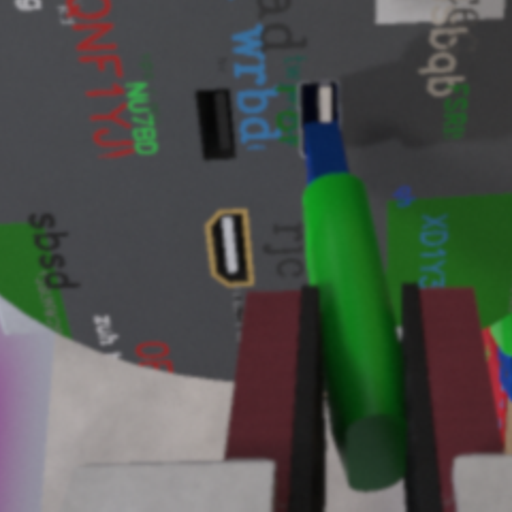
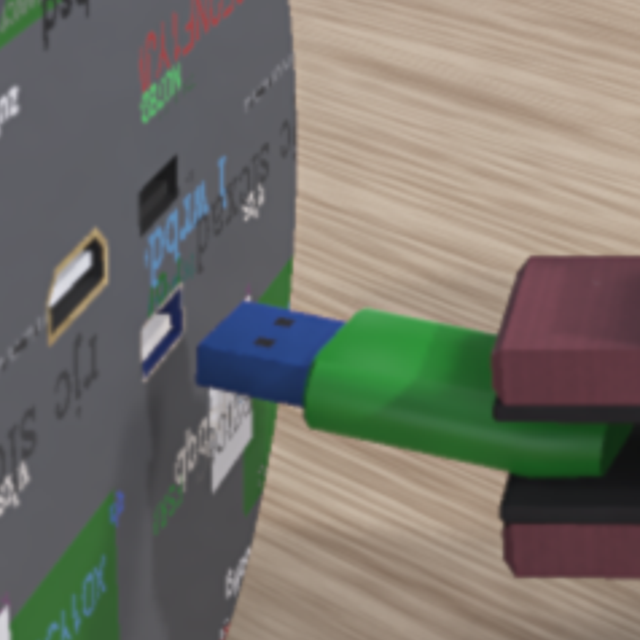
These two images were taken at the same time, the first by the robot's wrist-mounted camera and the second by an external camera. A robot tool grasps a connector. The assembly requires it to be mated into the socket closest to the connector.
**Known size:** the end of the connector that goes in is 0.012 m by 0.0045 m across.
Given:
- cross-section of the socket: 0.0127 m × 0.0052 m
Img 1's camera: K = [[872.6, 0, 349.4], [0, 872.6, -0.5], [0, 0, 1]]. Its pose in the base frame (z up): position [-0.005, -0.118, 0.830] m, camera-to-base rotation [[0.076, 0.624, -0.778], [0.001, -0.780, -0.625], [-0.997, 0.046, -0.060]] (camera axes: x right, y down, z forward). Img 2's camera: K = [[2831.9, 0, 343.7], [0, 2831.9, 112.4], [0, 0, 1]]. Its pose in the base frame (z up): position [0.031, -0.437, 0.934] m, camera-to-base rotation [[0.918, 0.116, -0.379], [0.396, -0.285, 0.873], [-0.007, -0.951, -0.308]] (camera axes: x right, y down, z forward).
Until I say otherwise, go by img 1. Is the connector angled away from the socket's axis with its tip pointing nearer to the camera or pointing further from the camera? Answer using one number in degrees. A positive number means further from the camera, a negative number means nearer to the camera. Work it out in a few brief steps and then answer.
Tip at (322, 154)
30 mm back along its center line: (359, 356)
If it were straight, that would be at (336, 342)
The difference has a component of 18.0 px further from the camera
At about 6.41 px/mm, that's 18.0 / 6.41 = 2.8 mm
Its tail end leans asin(2.8 / 30) = 5° that way, so its tip points nearer to the camera
=> -5
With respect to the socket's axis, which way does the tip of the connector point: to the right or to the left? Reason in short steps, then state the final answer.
Tip at (322, 154)
30 mm back along its center line: (359, 356)
If it were straight, that would be at (336, 342)
The difference has a component of 21.3 px to the right
At about 9.61 px/mm, that's 21.3 / 9.61 = 2.2 mm
Its tail end leans asin(2.2 / 30) = 4° that way, so its tip points to the left
=> Left
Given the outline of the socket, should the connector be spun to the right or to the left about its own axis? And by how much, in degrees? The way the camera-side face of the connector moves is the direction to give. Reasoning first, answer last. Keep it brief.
Across its tip, its midline runs from (305, 156) to (339, 152)
Matched to the socket, that would run from (305, 155) to (339, 152)
So it's rolled about 1° to the left
=> 1° right
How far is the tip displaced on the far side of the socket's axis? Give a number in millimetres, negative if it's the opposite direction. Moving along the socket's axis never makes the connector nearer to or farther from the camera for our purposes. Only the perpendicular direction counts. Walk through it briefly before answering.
Img 1: tip at (322, 154), socket at (319, 119)
Img 2: tip at (218, 341), socket at (162, 331)
Let g be the gap along the axis, d the offset away from img 1's camera, and s the offset to the right in img 1
s ≈ 0.0 mm
In img 1 it looks 4.5 mm out along the axis: 0.61 g + 0.79 d = 4.5
In img 2 it looks 5.5 mm out along the axis: 0.96 g - 0.27 d + 0.13 s = 5.5
Solving: g = 6.0 mm, d = 1.0 mm
=> 1.0
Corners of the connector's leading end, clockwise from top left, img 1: (304, 122), (338, 118), (340, 183), (307, 187)
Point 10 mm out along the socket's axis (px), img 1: (323, 167)
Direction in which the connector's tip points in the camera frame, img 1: [-0.15, -0.57, 0.81]
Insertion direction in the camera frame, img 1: [-0.08, -0.49, 0.87]
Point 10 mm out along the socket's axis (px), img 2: (260, 340)
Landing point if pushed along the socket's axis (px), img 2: (159, 336)
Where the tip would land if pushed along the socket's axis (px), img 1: (320, 125)
